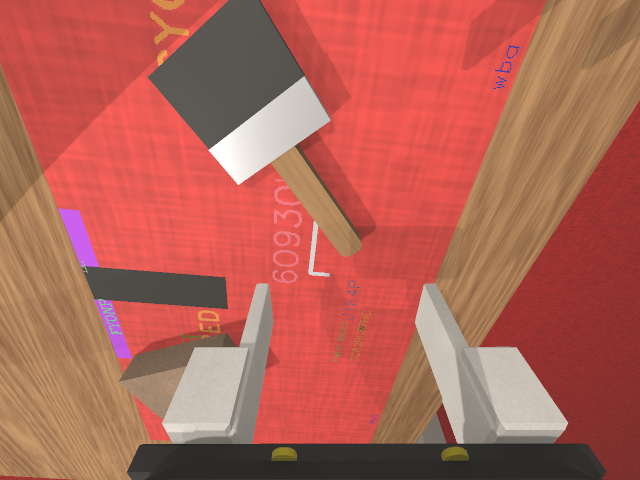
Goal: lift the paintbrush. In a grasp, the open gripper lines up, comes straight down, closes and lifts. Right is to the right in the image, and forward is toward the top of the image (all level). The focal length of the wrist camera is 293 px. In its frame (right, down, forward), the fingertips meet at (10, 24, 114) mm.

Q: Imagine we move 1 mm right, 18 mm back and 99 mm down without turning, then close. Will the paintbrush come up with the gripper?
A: Yes

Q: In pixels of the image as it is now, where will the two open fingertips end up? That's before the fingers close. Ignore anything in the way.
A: (295, 222) and (375, 222)

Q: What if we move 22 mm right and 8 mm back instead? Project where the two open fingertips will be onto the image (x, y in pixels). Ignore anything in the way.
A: (326, 316) and (468, 316)

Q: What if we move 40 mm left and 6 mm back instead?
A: (173, 313) and (315, 313)

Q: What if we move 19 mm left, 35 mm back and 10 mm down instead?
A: (241, 341) and (360, 341)

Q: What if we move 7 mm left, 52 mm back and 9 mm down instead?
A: (269, 365) and (381, 365)

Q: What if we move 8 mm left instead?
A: (250, 302) and (396, 302)

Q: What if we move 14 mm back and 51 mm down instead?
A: (286, 257) and (387, 257)

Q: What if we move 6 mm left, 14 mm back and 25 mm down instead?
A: (269, 288) and (386, 288)

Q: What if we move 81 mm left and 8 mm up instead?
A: (45, 318) and (201, 318)
